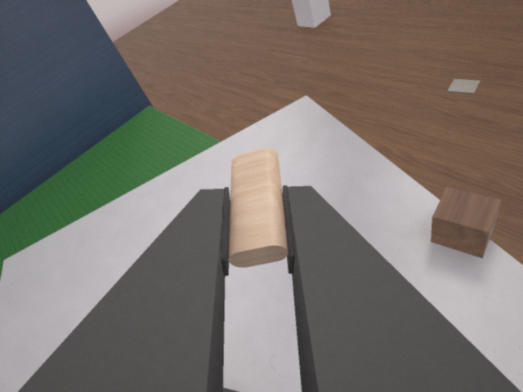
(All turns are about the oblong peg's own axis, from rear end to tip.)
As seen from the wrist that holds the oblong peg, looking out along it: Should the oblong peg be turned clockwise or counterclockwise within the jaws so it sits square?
clockwise
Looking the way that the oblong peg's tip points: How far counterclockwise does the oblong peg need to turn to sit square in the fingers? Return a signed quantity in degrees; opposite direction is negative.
-17
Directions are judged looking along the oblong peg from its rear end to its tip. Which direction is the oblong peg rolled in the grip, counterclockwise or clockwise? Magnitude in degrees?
counterclockwise, 17°
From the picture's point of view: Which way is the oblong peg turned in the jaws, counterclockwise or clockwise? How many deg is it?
counterclockwise, 17°
